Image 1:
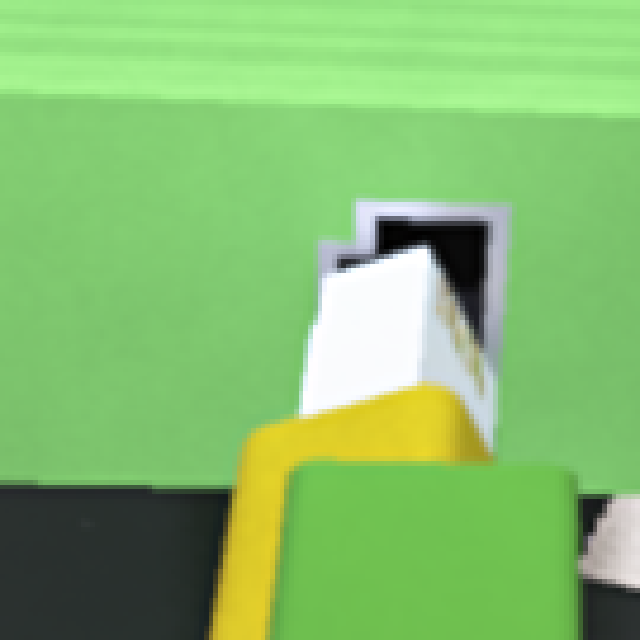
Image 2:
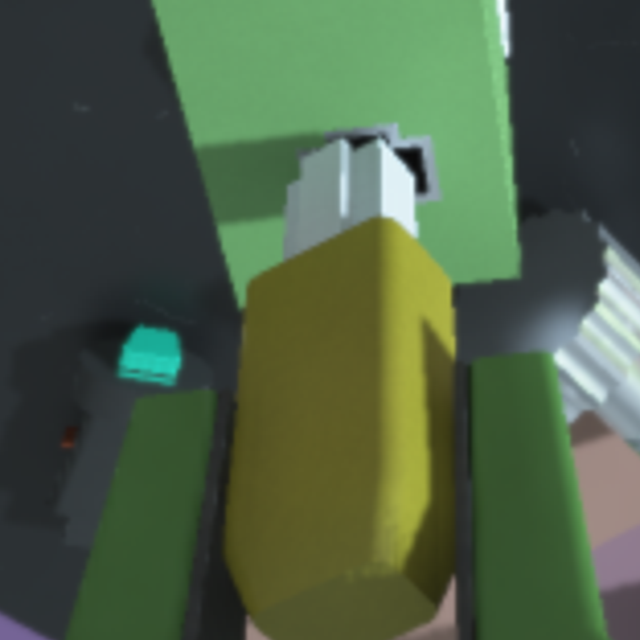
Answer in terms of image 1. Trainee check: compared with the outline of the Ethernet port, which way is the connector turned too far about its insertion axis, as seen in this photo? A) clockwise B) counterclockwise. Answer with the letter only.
B
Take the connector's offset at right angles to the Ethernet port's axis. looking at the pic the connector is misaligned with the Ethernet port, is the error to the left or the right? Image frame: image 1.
to the left
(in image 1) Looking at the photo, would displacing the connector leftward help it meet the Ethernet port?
No
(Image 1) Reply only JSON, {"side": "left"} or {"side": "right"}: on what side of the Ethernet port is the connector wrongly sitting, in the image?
{"side": "left"}
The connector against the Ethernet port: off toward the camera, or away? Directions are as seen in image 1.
away
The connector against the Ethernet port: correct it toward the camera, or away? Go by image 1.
toward the camera
